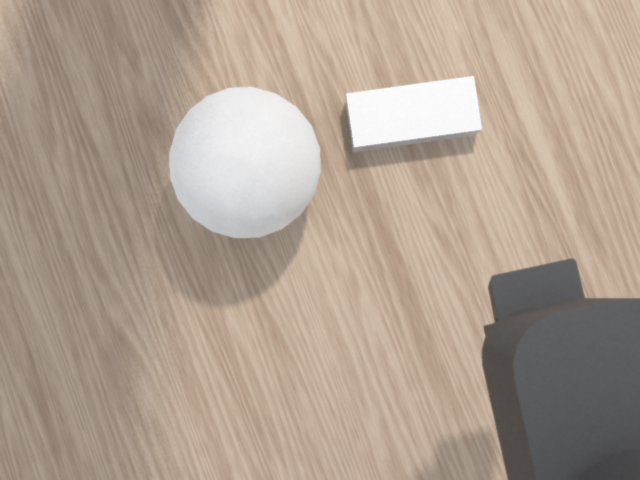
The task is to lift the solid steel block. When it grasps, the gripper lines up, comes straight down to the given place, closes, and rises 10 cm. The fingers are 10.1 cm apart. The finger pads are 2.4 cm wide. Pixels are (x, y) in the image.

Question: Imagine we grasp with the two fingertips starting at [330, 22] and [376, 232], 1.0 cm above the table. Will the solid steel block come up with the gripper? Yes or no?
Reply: Yes
